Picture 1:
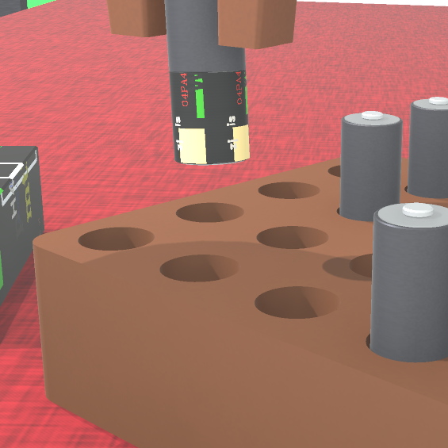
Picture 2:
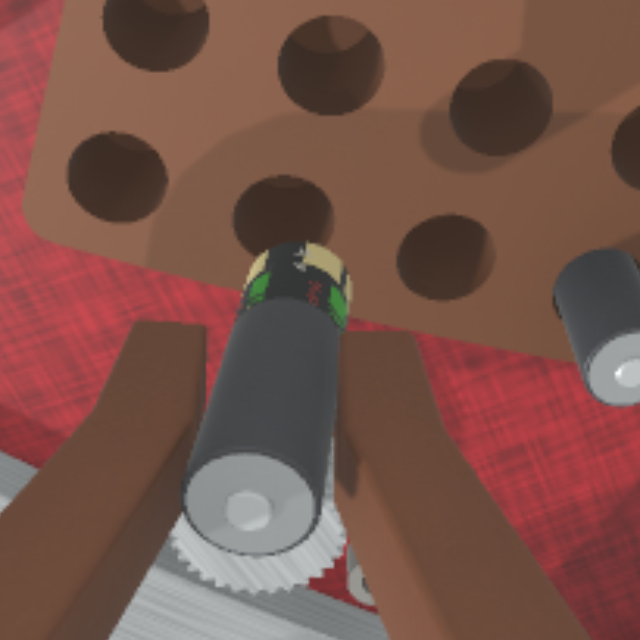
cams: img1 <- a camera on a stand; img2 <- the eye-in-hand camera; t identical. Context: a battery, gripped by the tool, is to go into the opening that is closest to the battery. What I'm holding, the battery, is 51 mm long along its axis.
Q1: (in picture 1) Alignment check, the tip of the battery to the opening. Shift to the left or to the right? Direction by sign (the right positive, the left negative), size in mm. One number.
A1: -3
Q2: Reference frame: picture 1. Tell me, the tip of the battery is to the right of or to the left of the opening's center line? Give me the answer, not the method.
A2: right
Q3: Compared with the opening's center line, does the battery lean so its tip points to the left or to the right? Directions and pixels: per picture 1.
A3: right
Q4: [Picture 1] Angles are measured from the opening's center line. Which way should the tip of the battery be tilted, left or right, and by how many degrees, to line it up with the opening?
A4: Left, 2 degrees
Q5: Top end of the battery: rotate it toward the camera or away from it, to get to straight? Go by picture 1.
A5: Toward
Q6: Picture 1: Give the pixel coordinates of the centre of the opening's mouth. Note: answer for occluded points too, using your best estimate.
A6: (200, 267)
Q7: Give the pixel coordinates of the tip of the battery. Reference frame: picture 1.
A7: (212, 160)
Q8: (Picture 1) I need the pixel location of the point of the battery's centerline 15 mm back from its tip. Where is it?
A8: (208, 81)
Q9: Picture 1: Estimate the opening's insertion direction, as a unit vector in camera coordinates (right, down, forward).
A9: [-0.03, 0.95, 0.31]
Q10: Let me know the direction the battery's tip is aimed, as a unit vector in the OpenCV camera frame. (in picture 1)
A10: [0.01, 0.98, 0.21]
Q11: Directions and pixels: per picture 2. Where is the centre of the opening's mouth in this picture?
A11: (283, 220)
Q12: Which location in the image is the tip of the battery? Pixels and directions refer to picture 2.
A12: (299, 287)
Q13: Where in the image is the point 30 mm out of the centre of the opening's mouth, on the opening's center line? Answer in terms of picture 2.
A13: (278, 326)
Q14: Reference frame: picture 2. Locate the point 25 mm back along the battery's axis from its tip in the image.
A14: (278, 380)
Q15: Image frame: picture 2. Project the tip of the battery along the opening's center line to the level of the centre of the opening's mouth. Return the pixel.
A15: (300, 213)
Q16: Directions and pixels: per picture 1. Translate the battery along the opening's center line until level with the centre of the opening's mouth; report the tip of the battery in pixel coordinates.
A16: (215, 267)
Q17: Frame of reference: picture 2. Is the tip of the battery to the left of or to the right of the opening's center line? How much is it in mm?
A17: 3 mm right
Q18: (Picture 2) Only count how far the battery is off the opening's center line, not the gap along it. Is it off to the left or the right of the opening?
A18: right
